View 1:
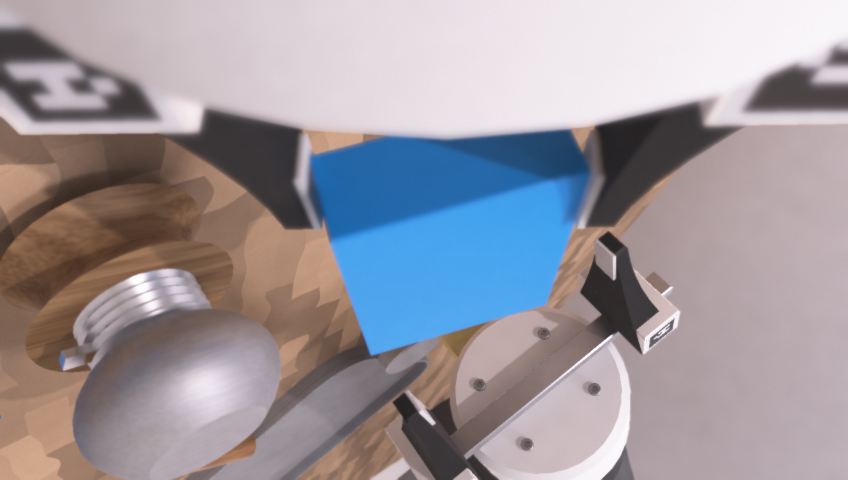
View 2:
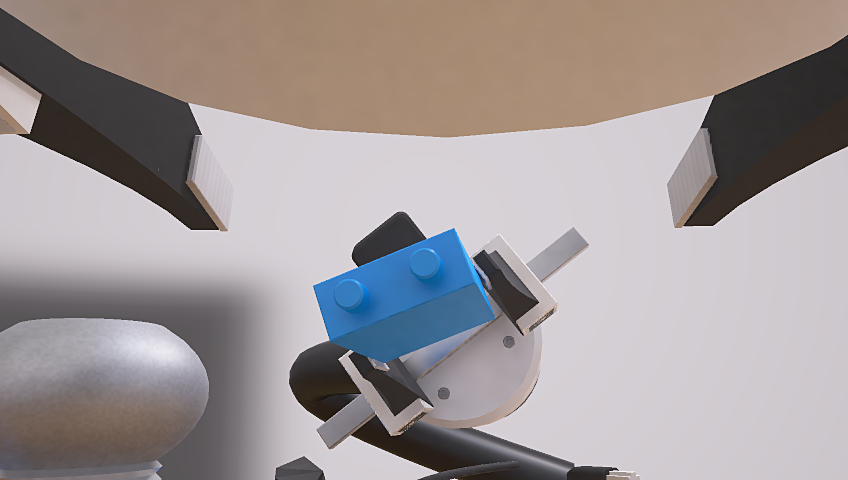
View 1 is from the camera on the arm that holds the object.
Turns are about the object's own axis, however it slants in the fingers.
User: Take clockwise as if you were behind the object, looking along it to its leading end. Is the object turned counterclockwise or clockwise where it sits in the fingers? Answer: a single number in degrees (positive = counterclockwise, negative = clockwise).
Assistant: 17

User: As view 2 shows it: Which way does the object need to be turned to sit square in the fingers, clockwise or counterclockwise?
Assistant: counterclockwise

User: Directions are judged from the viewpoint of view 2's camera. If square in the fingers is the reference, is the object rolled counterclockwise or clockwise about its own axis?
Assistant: clockwise

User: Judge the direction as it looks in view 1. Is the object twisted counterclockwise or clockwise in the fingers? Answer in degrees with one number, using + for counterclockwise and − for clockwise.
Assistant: 17
